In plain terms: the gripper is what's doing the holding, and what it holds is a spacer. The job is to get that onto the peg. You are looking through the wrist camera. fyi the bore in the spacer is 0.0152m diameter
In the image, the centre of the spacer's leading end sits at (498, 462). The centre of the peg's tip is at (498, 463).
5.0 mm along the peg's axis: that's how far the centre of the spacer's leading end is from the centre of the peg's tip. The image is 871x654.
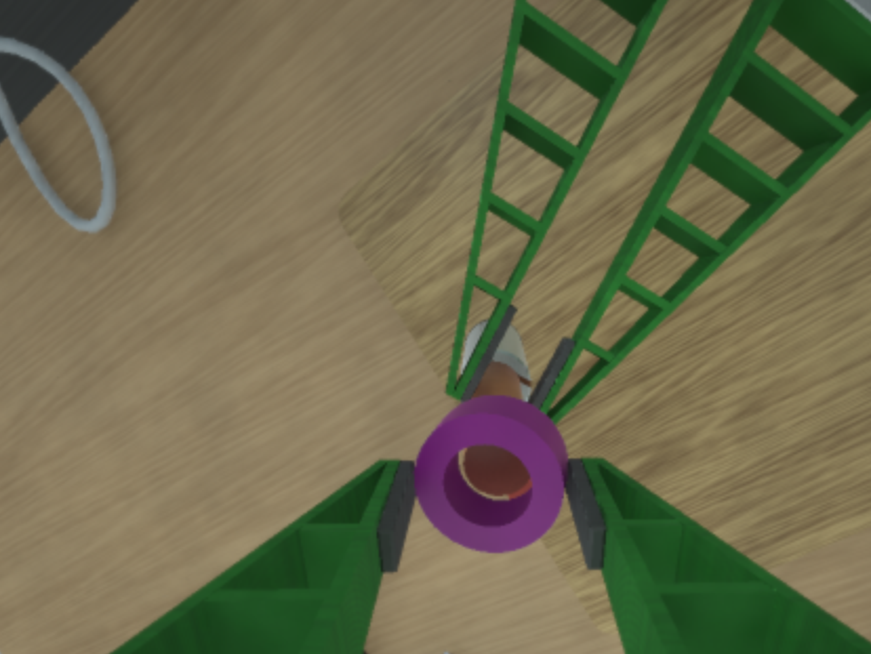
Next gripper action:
Tilt the spacer's back end 11° right, pivoting on its leading end. Shift the spacer 2.4 mm to the far side. Then guide it straight on.
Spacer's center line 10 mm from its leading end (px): (488, 484)
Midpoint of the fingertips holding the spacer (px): (491, 476)
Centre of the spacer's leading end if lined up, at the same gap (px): (499, 474)
